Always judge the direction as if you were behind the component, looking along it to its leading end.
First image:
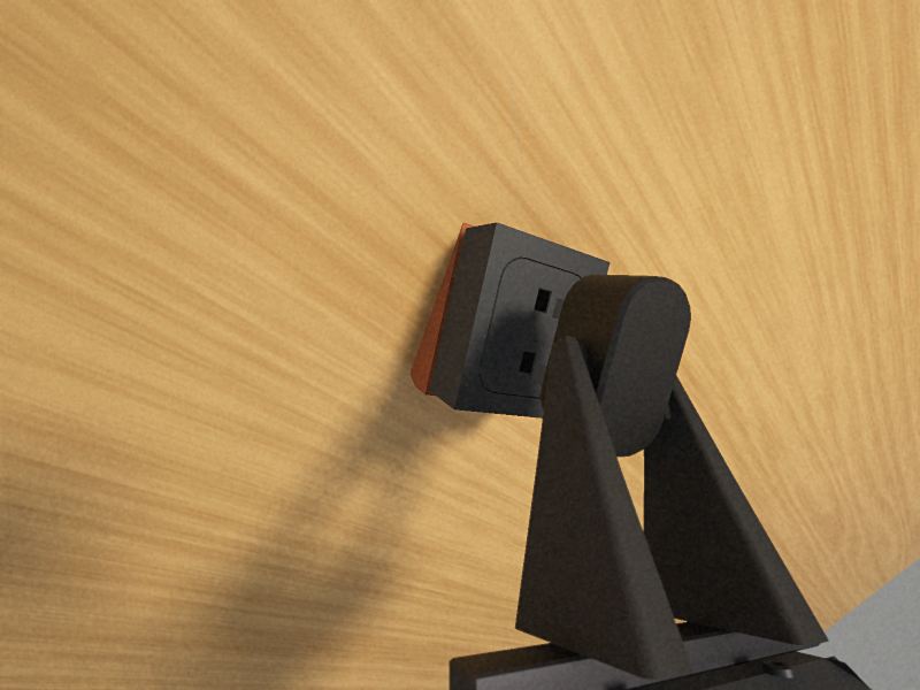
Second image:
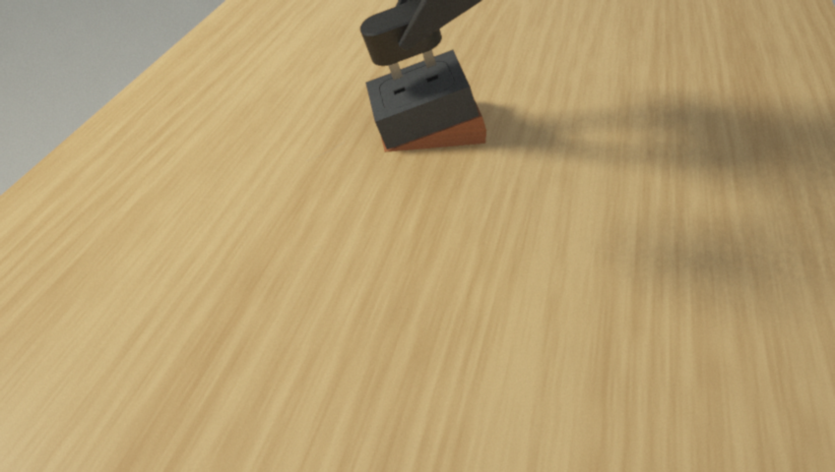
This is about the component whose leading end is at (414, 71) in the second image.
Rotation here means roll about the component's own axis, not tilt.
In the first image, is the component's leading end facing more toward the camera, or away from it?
Away
